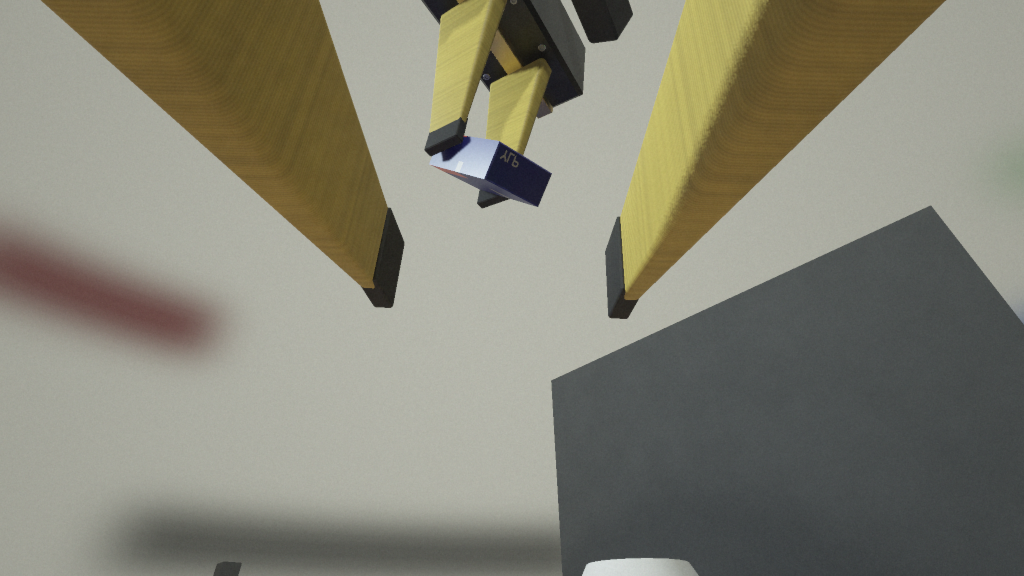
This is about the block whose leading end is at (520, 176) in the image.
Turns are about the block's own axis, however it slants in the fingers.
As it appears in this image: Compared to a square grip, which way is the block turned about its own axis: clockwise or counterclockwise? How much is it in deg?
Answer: Counterclockwise, 17°
